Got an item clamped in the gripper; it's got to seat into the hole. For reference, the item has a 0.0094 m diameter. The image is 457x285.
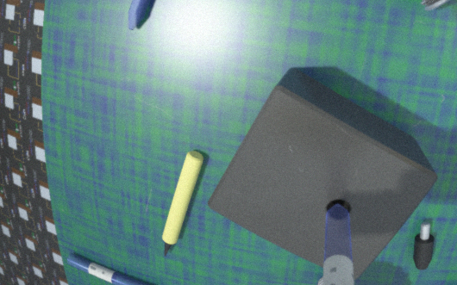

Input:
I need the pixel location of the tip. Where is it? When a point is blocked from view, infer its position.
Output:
(337, 206)
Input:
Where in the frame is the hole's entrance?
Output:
(338, 210)
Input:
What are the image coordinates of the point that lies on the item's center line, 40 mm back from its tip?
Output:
(338, 263)
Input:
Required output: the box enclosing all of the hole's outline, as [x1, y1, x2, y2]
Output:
[326, 200, 350, 219]
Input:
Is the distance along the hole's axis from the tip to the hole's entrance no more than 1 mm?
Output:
yes
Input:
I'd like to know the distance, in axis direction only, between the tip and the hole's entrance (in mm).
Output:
0.2 mm
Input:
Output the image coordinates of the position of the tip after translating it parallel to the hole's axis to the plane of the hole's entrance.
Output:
(337, 205)
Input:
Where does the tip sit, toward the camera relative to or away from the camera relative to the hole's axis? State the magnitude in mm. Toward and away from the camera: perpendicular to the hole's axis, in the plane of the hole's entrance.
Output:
toward, 2.1 mm
